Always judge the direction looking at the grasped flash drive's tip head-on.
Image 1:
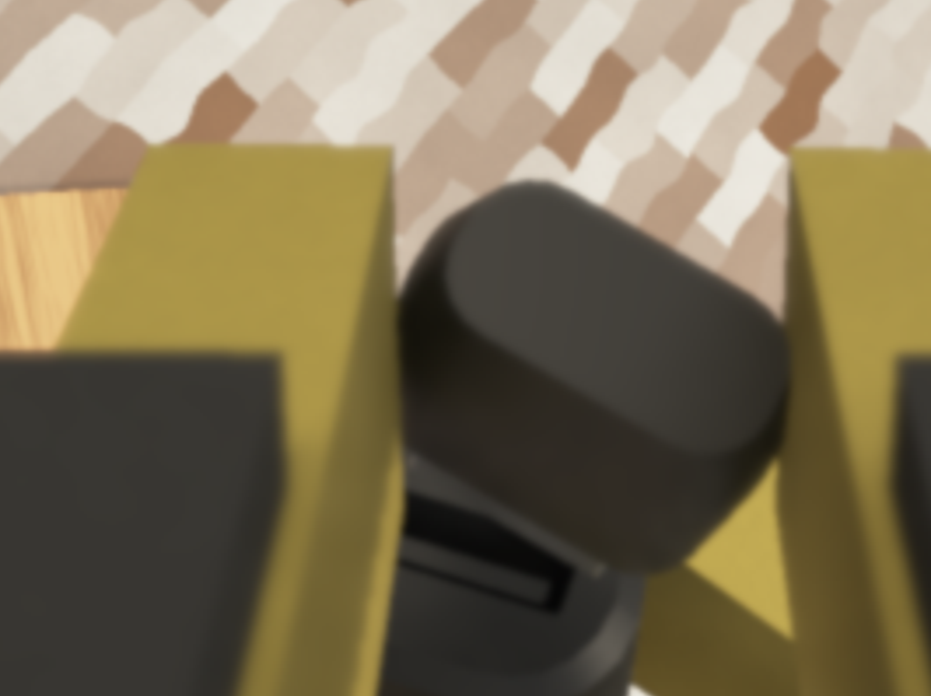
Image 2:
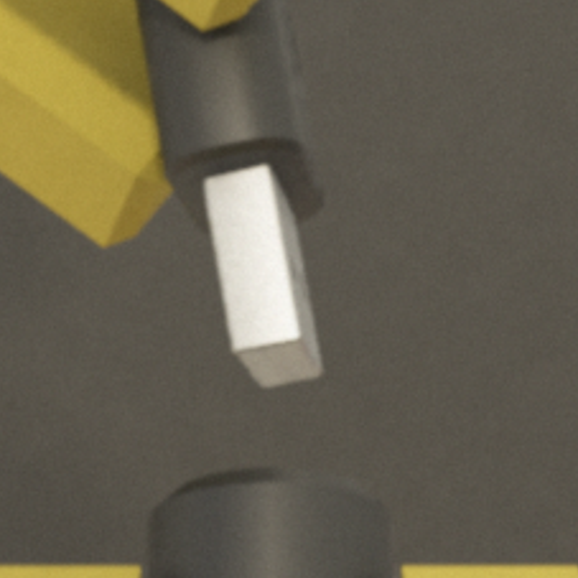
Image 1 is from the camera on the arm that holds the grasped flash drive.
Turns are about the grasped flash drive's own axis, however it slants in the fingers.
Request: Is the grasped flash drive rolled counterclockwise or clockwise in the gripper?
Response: Counterclockwise
